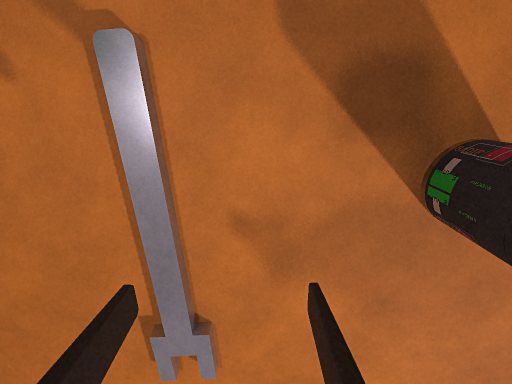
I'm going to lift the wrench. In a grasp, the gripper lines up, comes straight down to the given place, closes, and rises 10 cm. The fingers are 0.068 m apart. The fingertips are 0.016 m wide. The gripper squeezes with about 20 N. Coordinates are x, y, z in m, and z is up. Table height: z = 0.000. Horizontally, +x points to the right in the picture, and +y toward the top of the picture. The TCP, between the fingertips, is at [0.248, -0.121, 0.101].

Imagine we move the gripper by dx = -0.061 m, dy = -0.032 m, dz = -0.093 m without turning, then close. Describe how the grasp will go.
It's held firmly, and lifts cleanly.

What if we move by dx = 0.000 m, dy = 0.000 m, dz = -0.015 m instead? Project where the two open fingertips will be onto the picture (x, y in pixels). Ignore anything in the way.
[150, 273] and [300, 271]
